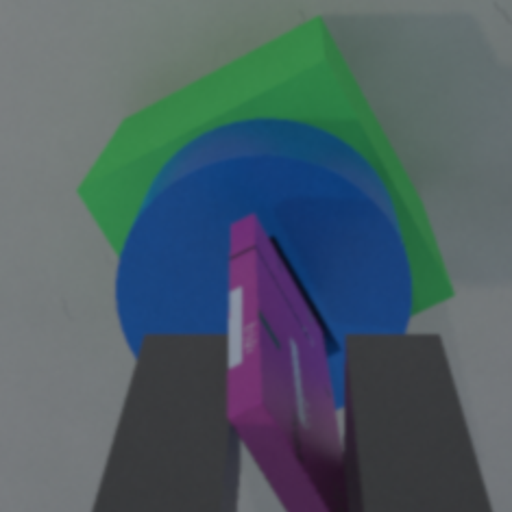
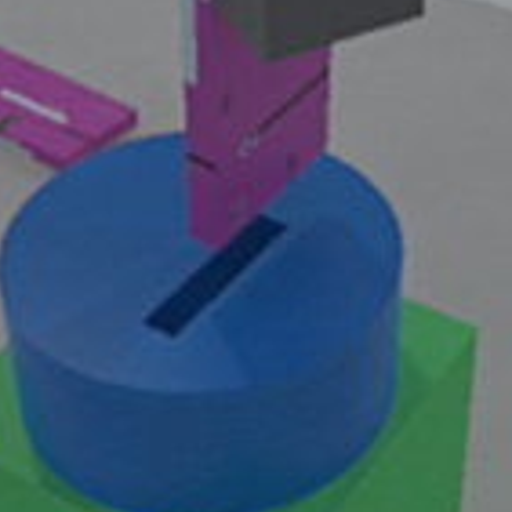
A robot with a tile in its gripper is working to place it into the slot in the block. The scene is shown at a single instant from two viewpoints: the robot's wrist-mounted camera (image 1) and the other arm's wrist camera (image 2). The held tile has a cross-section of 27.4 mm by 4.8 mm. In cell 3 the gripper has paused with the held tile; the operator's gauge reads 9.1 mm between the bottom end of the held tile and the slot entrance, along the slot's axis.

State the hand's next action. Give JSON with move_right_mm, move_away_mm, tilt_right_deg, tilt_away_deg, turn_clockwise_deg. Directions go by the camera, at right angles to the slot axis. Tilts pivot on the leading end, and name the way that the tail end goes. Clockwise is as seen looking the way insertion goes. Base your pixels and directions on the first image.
{"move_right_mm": 3.7, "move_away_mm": 8.8, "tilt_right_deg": -4, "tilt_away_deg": 0, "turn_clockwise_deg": -1}
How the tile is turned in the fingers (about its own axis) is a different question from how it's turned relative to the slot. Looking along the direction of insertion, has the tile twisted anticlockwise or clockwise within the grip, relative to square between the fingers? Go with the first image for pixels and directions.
anticlockwise
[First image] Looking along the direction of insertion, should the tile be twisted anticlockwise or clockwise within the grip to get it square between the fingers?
clockwise
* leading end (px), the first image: x=277, y=278
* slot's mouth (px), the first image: x=295, y=300
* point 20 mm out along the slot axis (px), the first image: x=295, y=351
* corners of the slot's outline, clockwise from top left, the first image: x=248, y=248, x=274, y=235, x=342, y=350, x=316, y=362
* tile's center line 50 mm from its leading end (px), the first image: x=291, y=438
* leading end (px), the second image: x=261, y=191
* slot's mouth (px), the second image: x=218, y=272
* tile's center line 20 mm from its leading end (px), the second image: x=262, y=81
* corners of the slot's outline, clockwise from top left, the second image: x=140, y=322, x=258, y=212, x=290, y=225, x=174, y=338
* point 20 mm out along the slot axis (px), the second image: x=212, y=161
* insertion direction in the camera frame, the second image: [-0.06, 0.80, 0.59]
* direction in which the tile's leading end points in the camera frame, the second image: [-0.09, 0.77, 0.64]
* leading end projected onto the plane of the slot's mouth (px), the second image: x=262, y=239
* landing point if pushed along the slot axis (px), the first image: x=278, y=258
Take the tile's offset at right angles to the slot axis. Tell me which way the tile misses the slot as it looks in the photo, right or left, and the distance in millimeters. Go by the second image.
Right, 6.6 millimeters
